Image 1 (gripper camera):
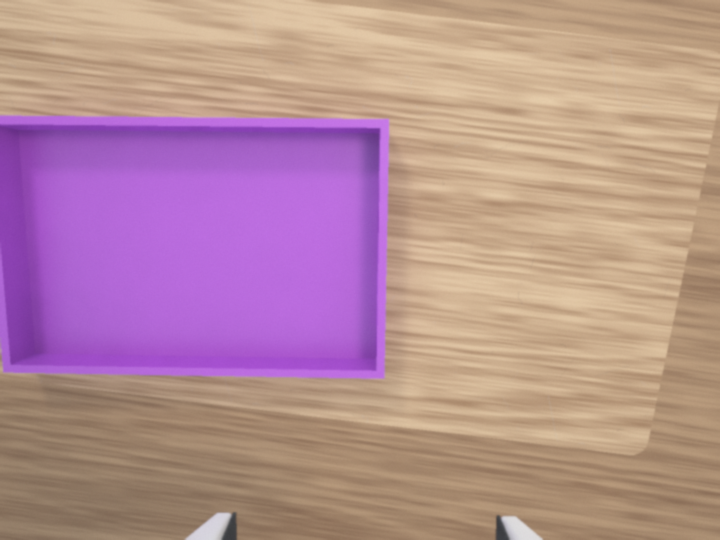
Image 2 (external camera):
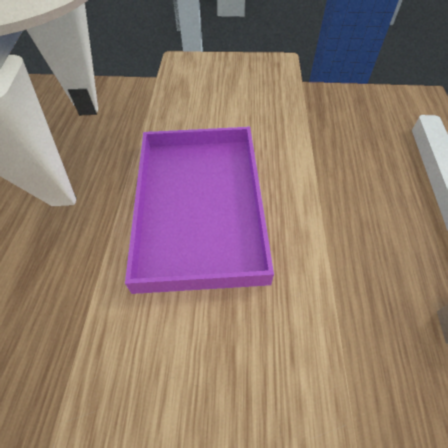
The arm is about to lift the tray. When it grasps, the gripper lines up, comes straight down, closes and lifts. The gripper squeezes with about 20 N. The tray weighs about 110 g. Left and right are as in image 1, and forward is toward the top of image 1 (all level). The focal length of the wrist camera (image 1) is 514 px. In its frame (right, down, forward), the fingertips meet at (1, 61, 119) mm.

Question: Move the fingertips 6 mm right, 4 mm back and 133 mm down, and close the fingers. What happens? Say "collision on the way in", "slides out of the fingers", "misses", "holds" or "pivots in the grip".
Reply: misses

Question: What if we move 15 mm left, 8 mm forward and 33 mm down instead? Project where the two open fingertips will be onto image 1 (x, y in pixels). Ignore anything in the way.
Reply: (214, 434) and (419, 436)

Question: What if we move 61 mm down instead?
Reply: (280, 420) and (452, 421)
